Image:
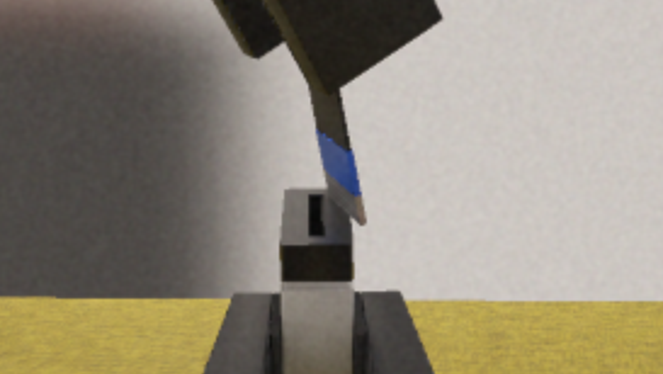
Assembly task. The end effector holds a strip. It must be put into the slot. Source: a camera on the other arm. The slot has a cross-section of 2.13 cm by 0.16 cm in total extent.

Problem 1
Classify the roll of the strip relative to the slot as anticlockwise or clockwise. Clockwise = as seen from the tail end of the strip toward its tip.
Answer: anticlockwise
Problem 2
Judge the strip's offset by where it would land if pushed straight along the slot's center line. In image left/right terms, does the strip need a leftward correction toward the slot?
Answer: Yes
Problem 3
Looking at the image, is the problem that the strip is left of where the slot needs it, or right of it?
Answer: It's right of it.
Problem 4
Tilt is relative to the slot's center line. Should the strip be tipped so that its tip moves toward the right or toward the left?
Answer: Its tip should move toward the left.
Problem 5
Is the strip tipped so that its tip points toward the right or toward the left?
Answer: Its tip points toward the right.
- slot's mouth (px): (316, 214)
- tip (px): (346, 208)
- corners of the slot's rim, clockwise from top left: (310, 195), (321, 194), (322, 235), (310, 235)
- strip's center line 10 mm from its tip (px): (333, 138)
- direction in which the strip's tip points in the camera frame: [0.19, 0.94, 0.29]
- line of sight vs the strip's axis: 76°
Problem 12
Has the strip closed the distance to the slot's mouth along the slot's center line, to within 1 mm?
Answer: yes
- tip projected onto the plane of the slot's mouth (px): (346, 214)
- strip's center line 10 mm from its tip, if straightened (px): (346, 137)
